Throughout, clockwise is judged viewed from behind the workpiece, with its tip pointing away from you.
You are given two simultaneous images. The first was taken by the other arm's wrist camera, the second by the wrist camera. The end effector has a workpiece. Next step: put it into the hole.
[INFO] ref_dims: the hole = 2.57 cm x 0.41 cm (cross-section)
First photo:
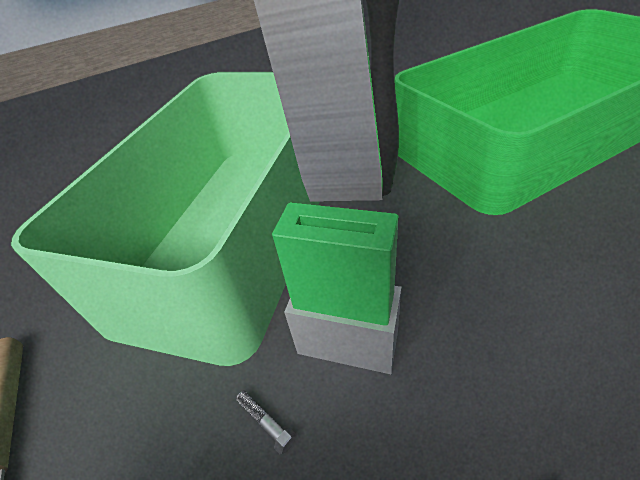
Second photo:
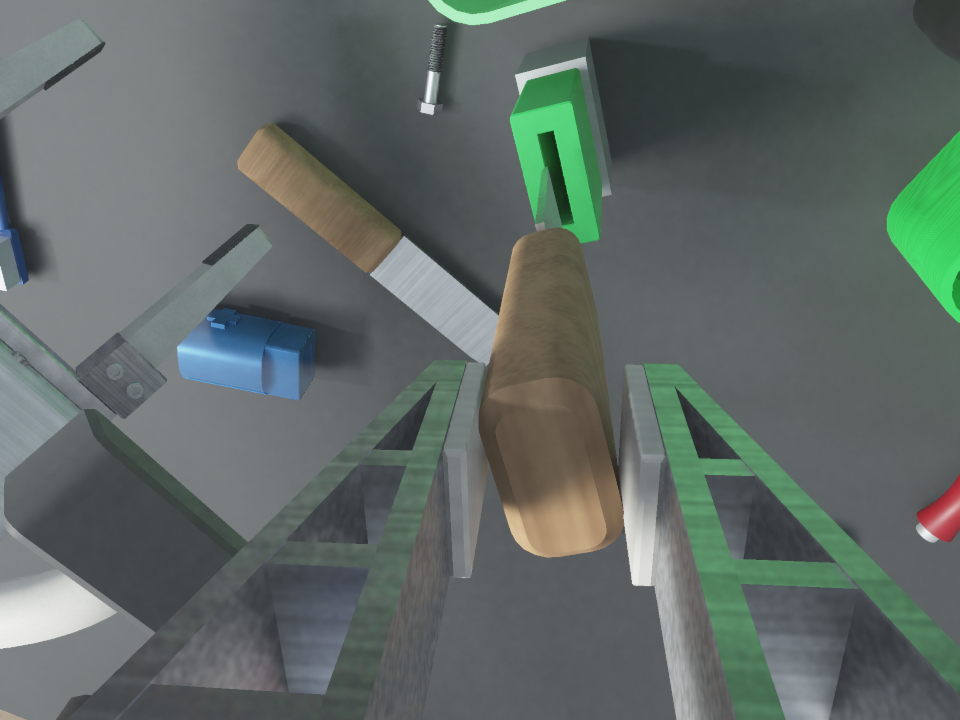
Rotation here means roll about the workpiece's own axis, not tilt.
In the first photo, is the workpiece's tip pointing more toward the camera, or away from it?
away
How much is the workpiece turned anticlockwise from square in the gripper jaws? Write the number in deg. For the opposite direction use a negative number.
+14
